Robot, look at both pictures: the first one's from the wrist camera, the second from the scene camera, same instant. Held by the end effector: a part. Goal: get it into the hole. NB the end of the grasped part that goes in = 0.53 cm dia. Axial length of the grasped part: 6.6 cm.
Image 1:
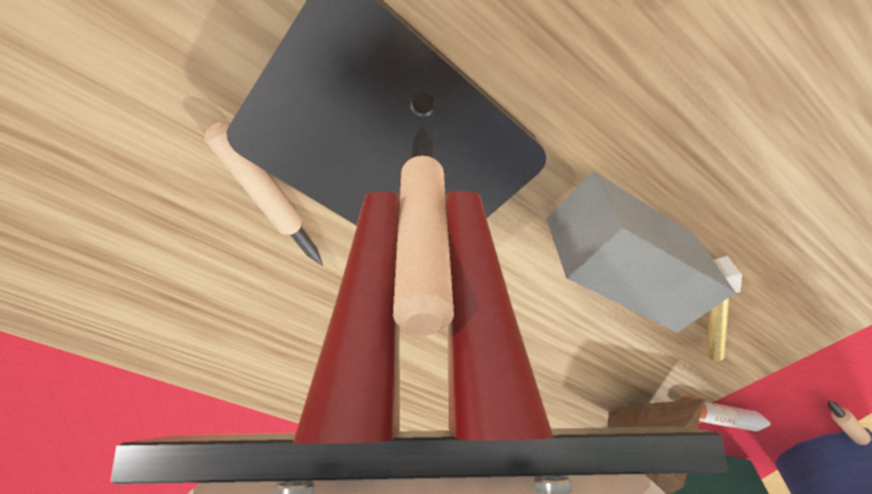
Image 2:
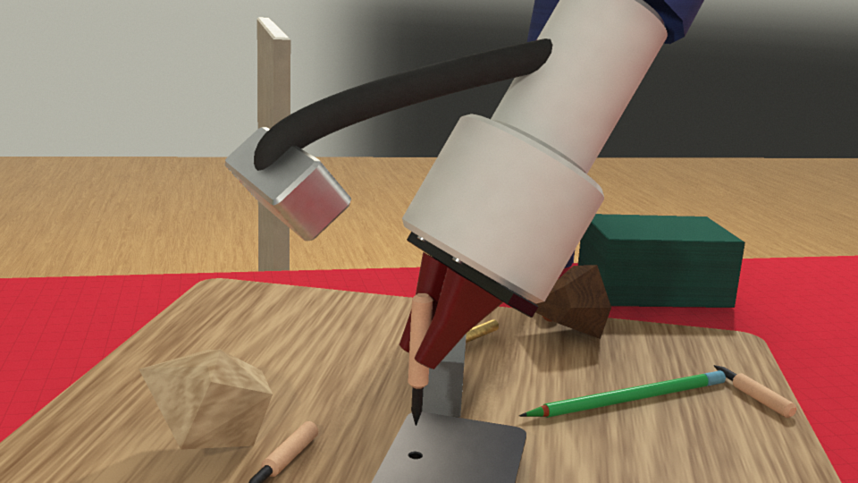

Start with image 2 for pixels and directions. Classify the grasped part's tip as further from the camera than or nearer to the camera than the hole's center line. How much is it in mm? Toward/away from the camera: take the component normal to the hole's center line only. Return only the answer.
Nearer, 1 mm
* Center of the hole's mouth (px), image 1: (422, 104)
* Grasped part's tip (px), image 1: (422, 128)
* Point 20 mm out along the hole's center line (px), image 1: (423, 137)
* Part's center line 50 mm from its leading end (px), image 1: (423, 255)
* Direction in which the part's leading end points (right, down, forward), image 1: [-0.02, -0.65, 0.76]
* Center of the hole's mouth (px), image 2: (415, 455)
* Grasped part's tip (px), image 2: (415, 425)
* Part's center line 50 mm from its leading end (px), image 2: (420, 328)
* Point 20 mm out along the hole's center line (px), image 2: (417, 418)
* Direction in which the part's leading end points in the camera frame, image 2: [-0.05, 0.96, 0.29]
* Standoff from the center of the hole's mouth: 16 mm
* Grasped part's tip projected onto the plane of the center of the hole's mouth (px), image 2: (414, 455)
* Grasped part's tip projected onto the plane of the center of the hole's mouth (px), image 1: (422, 102)
